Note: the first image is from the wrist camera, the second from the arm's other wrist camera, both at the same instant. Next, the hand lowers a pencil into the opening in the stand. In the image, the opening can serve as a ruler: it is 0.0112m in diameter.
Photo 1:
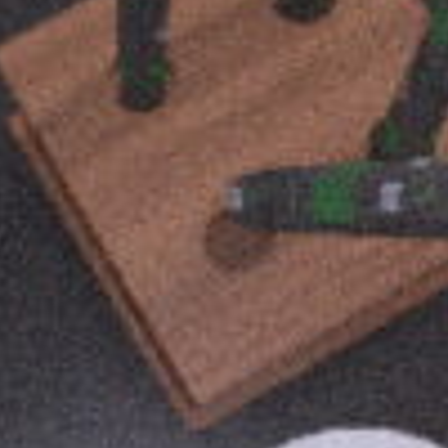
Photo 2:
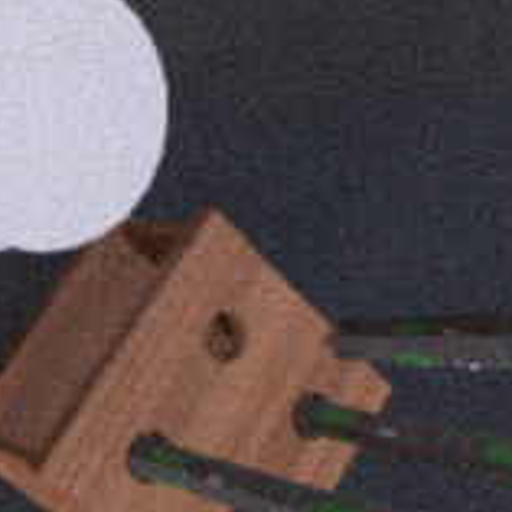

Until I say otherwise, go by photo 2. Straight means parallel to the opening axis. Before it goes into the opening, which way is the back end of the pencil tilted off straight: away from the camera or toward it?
The back end is tilted 21.4° toward the camera.

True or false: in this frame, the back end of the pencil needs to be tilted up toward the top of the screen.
False

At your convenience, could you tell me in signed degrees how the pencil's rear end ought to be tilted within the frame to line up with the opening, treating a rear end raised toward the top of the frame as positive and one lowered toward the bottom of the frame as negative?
-2.8°

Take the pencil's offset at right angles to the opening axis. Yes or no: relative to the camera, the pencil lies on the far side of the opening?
Yes

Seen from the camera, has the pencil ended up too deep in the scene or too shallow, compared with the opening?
Too deep

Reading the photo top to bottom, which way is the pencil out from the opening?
Toward the top

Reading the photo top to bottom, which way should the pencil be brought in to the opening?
Toward the bottom

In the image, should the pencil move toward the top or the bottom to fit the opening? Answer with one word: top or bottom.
bottom
